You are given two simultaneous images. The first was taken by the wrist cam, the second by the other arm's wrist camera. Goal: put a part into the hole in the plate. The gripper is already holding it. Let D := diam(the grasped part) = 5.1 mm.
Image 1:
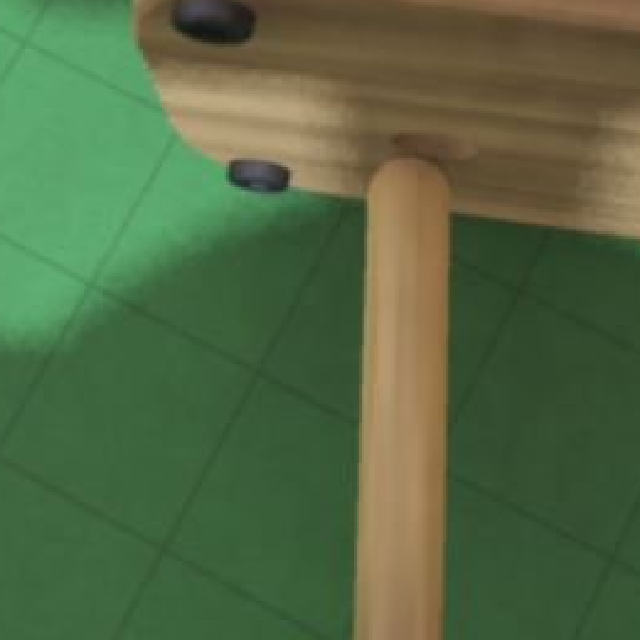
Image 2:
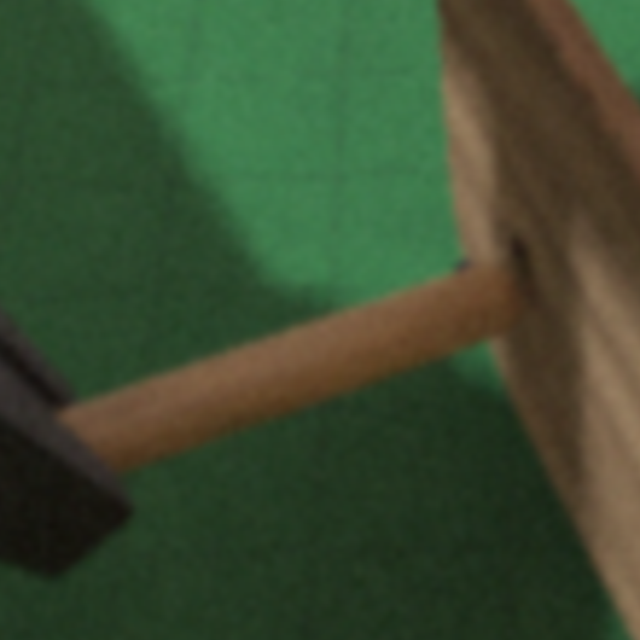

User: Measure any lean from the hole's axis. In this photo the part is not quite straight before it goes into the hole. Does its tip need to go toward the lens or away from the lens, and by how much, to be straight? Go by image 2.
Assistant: Toward the lens, 5°
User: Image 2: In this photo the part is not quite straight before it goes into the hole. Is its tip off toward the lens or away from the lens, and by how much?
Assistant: Away from the lens, 5°
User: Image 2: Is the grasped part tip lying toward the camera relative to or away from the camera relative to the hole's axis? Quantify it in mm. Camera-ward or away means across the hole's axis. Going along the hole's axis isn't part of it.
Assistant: Away, 3.1 mm
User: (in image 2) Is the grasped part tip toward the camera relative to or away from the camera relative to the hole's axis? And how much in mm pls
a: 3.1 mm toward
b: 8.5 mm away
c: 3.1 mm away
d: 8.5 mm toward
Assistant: c
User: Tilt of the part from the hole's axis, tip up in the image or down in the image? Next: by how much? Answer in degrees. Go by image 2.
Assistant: Up, 4°
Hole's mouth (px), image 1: (433, 145)
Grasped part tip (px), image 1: (410, 158)
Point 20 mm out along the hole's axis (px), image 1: (388, 470)
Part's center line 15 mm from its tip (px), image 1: (404, 395)
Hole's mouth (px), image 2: (524, 270)
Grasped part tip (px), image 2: (516, 290)
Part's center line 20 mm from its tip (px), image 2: (248, 386)
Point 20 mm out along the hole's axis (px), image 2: (242, 345)
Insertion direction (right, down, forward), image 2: [0.95, -0.23, 0.19]
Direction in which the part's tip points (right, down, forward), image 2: [0.91, -0.29, 0.29]
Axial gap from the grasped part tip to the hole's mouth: 0.2 mm
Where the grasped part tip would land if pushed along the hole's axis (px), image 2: (519, 289)
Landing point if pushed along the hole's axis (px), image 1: (410, 155)
